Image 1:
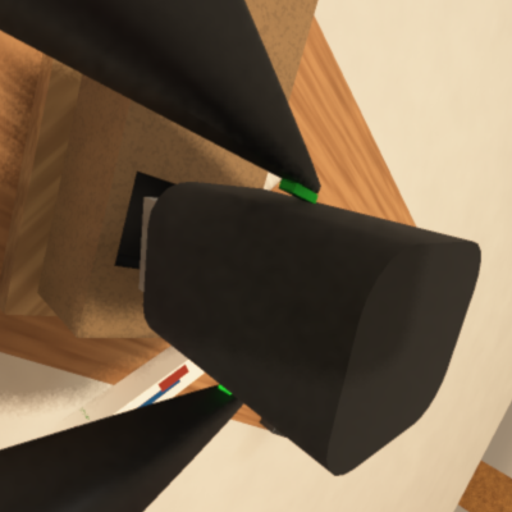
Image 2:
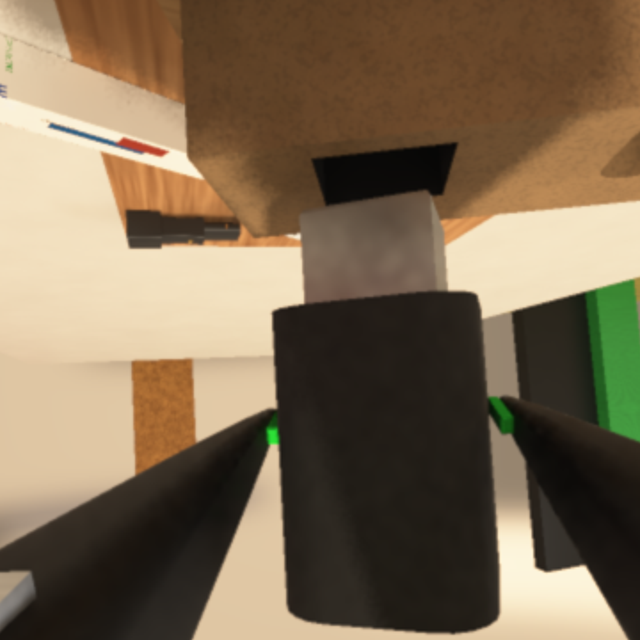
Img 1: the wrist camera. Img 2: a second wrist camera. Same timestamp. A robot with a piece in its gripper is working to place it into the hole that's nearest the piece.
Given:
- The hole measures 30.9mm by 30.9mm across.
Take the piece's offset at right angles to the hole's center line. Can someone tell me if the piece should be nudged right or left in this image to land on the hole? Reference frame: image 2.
It should be nudged right.
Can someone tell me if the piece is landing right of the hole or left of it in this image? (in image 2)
It's landing left of it.
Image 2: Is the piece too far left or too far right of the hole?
left
